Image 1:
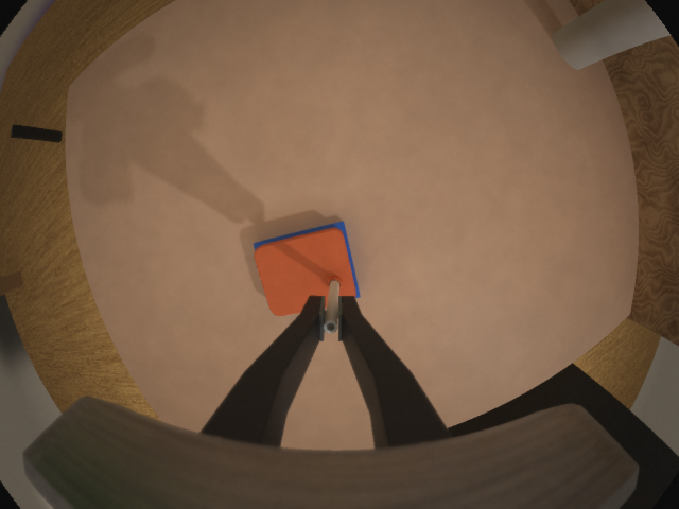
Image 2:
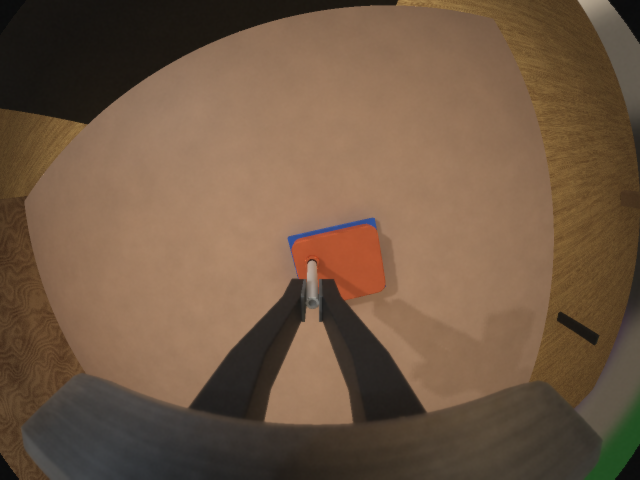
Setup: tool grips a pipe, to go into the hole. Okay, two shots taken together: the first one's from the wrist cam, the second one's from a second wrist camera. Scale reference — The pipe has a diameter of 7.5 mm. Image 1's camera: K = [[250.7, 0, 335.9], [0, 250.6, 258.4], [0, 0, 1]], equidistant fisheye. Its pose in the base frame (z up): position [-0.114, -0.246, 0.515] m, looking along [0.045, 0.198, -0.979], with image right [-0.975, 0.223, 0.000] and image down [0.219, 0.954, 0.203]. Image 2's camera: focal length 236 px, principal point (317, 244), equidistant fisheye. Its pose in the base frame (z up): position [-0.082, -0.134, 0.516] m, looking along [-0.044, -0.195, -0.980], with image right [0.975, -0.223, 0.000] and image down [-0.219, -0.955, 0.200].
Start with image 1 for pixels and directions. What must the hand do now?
Move the pipe 0.6 mm away from the camera. Then guide it straight in.

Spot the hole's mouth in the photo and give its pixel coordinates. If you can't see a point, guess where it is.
(334, 285)

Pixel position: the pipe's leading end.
(334, 284)

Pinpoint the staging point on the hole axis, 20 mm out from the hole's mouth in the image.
(334, 293)

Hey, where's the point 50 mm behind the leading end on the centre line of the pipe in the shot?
(332, 309)

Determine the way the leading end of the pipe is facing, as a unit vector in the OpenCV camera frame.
[0.02, -0.20, 0.98]

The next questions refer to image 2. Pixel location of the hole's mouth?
(312, 263)

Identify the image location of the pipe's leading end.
(312, 264)

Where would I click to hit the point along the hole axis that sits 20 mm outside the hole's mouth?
(311, 271)

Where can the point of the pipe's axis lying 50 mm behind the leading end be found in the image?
(312, 287)

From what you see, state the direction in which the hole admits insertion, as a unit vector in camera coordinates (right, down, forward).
[0.00, -0.20, 0.98]

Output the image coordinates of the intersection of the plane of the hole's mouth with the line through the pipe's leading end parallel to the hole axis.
(312, 264)

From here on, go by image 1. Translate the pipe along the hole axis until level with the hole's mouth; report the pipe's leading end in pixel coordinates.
(334, 284)
